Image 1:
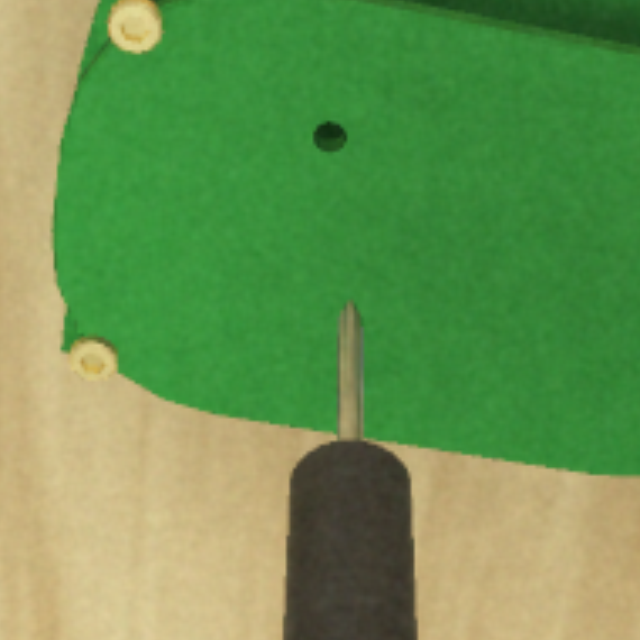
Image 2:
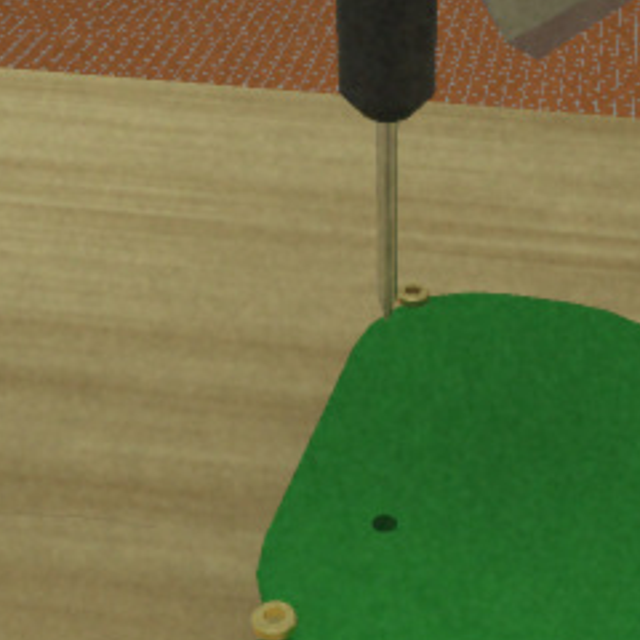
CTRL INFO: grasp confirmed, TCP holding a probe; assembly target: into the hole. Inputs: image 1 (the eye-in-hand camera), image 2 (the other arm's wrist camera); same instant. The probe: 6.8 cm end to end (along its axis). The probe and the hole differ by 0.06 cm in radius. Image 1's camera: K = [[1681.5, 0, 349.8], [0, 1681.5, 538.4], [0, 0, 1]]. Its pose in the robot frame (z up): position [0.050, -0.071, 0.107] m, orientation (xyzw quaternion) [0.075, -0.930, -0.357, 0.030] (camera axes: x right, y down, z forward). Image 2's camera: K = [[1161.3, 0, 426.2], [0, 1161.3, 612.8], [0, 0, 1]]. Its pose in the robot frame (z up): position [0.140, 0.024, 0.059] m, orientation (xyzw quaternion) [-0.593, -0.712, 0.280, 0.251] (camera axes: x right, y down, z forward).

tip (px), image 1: (350, 299)
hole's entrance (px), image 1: (330, 137)
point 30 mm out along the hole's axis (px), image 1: (327, 325)
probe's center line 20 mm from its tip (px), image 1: (350, 457)
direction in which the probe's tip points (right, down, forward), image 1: [0.00, -0.67, 0.74]
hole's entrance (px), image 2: (384, 523)
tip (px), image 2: (387, 321)
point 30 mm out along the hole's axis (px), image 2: (384, 295)
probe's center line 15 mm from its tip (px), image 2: (387, 180)
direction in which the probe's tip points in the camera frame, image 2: [-0.02, 0.69, 0.72]
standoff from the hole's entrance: 26 mm
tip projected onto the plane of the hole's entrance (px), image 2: (387, 513)
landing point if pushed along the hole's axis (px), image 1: (349, 139)
